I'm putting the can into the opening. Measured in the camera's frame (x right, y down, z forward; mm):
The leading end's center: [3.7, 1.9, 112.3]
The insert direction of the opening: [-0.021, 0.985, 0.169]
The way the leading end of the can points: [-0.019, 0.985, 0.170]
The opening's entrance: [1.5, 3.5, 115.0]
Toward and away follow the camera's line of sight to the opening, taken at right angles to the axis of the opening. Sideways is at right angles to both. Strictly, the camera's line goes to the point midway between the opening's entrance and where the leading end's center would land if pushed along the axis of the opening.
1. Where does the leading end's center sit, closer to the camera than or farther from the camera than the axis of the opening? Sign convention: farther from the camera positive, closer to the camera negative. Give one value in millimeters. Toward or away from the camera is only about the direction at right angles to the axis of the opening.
-2.4
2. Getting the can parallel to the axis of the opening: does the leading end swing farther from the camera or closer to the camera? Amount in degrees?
0°
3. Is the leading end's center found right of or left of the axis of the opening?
right
